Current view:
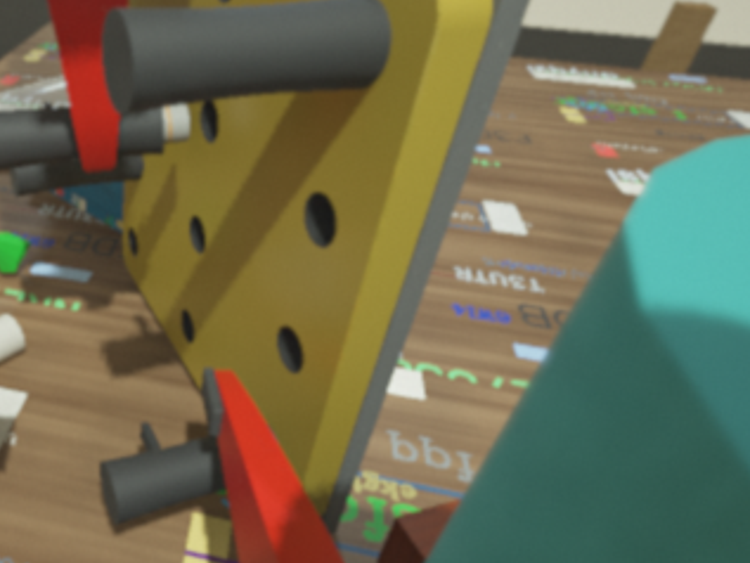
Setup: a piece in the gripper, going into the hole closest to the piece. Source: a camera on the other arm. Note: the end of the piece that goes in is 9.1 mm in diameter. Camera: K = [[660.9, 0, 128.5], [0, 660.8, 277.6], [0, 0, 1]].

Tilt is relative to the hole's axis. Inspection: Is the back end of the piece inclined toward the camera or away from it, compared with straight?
The back end is inclined 11.8° away from the camera.
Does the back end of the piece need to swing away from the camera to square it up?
No
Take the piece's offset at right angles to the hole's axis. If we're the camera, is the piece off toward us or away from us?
away from us
